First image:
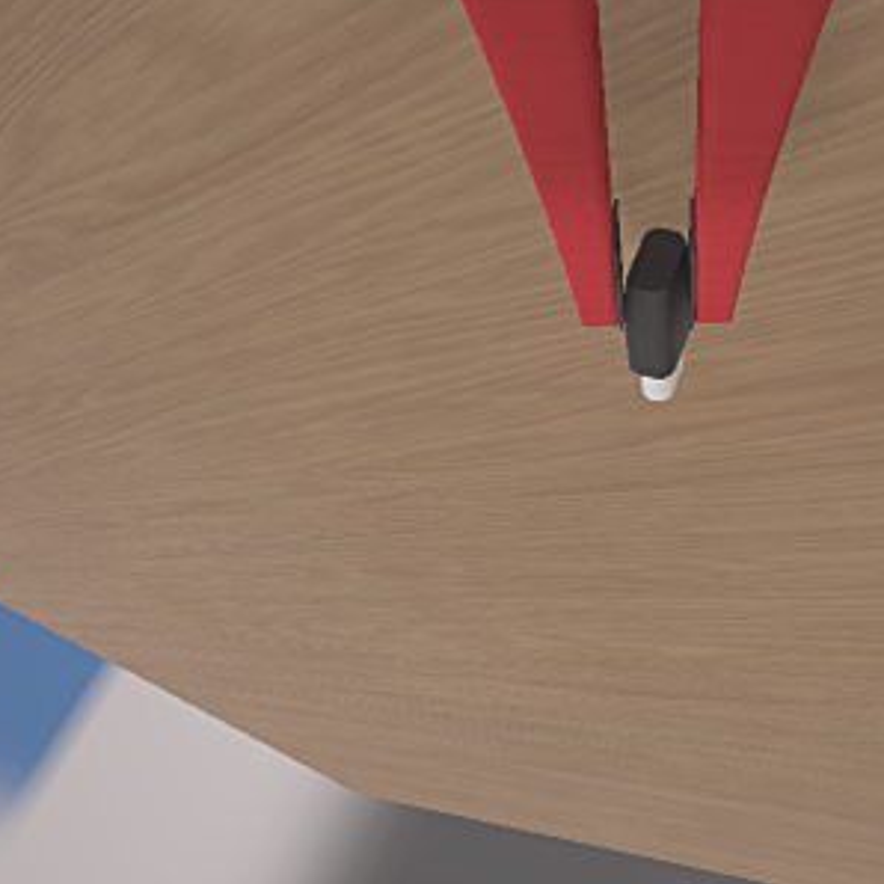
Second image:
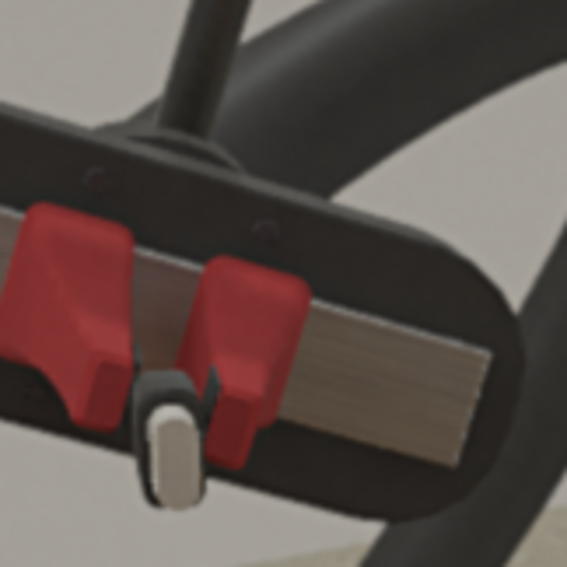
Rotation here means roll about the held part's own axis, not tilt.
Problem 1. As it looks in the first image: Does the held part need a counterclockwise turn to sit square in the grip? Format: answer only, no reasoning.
yes
